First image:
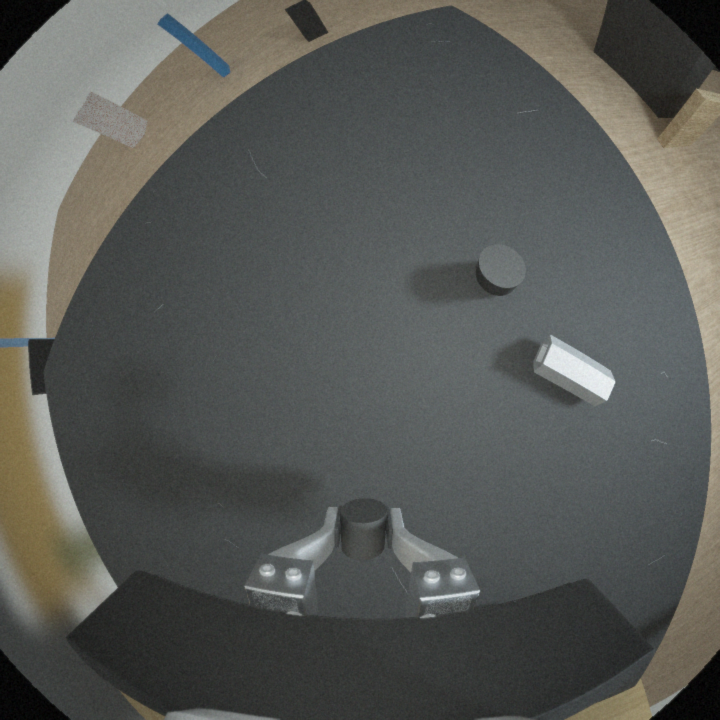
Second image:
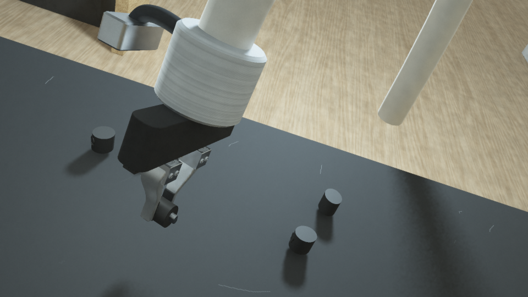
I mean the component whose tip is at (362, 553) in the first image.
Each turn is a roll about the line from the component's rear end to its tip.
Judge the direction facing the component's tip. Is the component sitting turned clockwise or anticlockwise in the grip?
anticlockwise

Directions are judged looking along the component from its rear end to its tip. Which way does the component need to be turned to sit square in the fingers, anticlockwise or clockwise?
anticlockwise

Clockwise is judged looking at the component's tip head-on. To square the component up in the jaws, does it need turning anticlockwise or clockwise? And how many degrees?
clockwise, 17 deg
